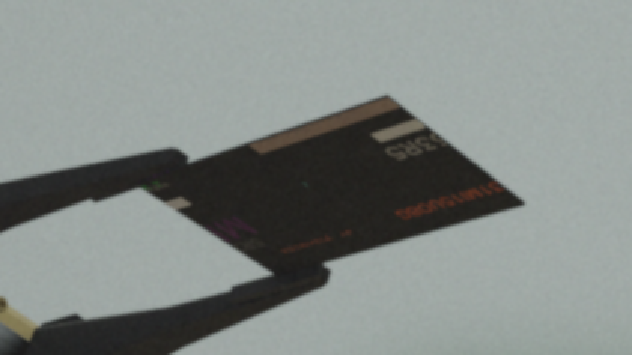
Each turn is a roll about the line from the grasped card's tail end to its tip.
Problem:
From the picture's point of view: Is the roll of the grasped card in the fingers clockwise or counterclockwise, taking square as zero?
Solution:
counterclockwise
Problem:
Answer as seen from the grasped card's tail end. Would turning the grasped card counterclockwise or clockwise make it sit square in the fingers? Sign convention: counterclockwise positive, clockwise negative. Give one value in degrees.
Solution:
4.7
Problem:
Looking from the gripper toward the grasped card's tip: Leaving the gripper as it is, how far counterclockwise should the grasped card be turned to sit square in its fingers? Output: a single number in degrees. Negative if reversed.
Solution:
4.7
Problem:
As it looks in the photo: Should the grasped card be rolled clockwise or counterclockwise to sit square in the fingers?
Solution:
clockwise
